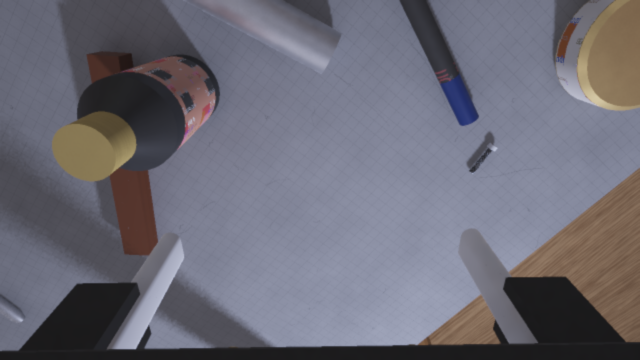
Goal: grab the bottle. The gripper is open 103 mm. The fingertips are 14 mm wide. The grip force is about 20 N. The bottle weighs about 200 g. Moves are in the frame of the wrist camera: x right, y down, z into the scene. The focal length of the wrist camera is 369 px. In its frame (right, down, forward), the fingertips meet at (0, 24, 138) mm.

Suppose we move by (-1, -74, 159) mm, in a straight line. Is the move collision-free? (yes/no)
yes
